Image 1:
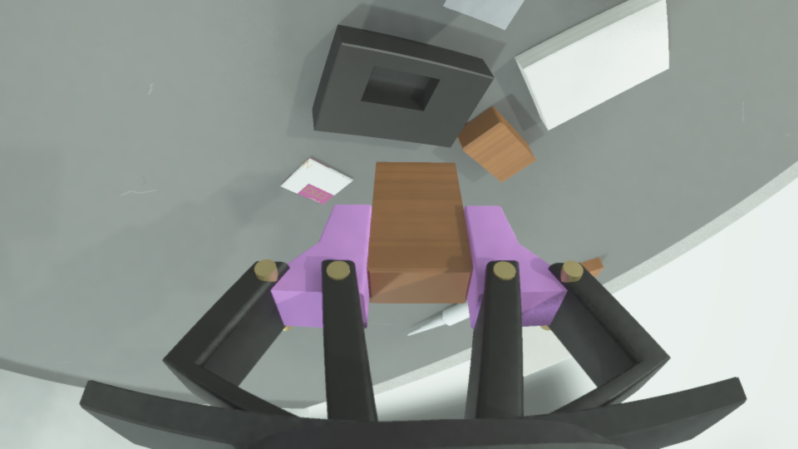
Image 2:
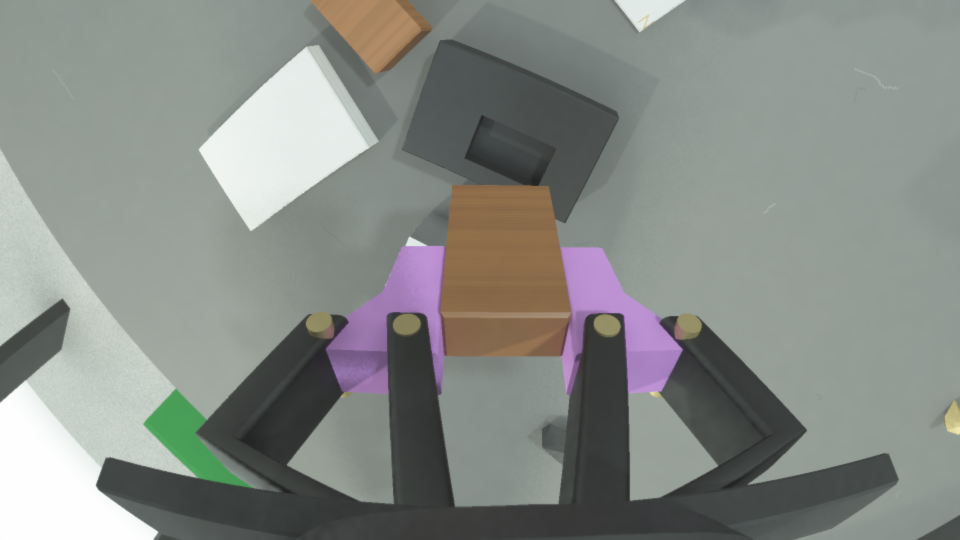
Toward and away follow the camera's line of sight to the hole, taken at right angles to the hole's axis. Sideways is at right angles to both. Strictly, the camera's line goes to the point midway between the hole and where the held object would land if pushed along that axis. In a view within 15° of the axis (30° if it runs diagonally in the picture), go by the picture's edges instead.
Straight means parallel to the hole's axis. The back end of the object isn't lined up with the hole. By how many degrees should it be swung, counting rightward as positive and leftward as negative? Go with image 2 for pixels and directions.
-17°

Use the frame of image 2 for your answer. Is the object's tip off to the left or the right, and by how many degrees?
The left, 17°

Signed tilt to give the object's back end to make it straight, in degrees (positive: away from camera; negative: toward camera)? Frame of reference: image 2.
-7°

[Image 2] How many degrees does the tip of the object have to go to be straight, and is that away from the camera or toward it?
7°, away from the camera

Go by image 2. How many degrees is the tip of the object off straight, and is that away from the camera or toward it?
7°, toward the camera

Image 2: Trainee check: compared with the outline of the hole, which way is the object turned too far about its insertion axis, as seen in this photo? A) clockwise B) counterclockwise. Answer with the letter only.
B

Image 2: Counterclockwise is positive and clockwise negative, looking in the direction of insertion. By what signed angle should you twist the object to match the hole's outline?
-20°

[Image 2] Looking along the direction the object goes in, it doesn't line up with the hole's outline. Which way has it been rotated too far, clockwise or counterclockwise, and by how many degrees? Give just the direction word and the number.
counterclockwise 20

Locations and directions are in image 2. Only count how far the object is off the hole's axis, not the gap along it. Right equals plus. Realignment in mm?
-5.1 mm
